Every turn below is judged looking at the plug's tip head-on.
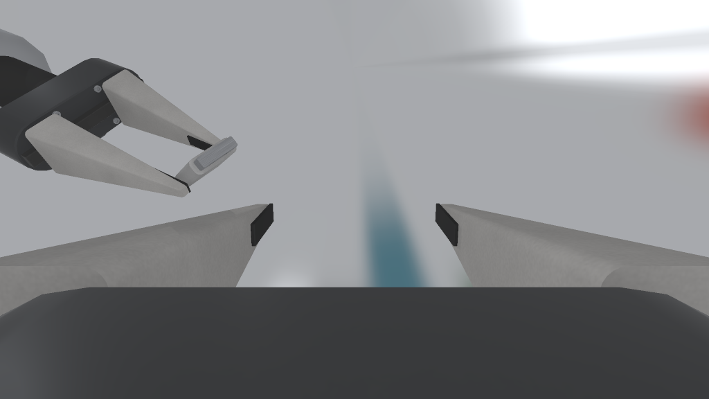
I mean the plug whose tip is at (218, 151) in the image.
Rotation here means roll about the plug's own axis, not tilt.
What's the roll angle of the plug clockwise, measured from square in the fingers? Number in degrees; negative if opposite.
8
